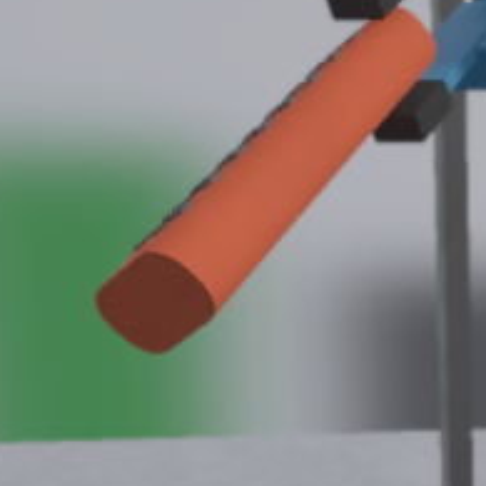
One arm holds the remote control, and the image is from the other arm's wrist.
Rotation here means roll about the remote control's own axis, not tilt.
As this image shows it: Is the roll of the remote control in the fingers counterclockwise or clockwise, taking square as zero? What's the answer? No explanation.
counterclockwise
